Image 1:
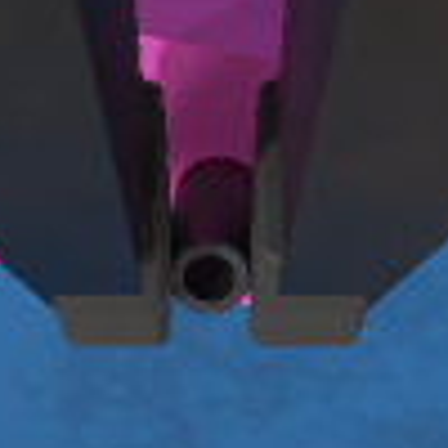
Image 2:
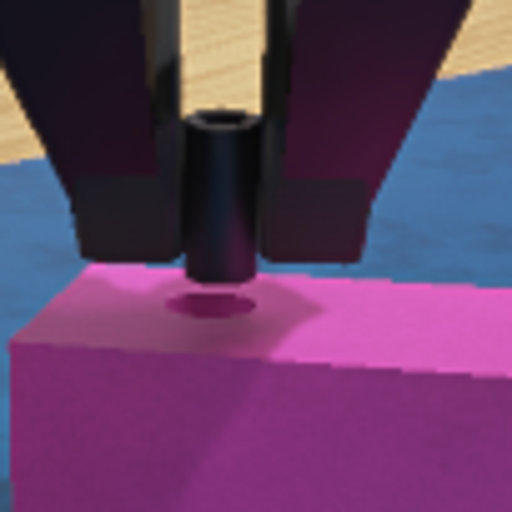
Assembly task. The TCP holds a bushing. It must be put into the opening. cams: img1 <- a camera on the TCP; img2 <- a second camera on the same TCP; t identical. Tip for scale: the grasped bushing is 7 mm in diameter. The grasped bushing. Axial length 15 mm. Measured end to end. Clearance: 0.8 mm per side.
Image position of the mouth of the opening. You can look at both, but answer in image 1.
(219, 196)

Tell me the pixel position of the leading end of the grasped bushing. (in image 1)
(211, 205)

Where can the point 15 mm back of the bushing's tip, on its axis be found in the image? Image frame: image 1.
(209, 278)

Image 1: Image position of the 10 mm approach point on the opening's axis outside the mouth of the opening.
(220, 251)

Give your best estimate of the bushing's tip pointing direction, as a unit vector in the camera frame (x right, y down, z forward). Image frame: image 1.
[0.01, -0.46, 0.89]

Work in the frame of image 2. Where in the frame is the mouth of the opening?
(211, 304)

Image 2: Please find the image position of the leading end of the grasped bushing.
(219, 272)

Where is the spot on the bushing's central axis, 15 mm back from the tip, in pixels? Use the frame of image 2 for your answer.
(222, 119)

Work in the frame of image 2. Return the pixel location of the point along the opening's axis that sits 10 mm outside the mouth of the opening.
(211, 202)

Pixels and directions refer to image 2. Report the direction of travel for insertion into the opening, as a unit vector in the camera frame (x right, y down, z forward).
[-0.01, 0.98, 0.20]

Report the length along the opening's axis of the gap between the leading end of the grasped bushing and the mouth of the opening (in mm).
3 mm

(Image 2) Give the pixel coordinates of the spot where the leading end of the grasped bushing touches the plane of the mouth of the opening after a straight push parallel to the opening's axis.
(219, 307)

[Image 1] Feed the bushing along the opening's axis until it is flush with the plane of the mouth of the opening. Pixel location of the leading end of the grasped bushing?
(211, 187)

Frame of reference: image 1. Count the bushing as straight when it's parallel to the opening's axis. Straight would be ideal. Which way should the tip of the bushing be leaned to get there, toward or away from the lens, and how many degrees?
Toward the lens, 6°

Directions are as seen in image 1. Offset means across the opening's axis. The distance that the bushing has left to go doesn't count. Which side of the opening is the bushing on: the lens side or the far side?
the lens side

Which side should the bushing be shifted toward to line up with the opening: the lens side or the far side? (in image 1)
the far side

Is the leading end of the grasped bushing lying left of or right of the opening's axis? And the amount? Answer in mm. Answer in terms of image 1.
Left, 1 mm

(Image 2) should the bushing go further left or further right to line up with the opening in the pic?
further left
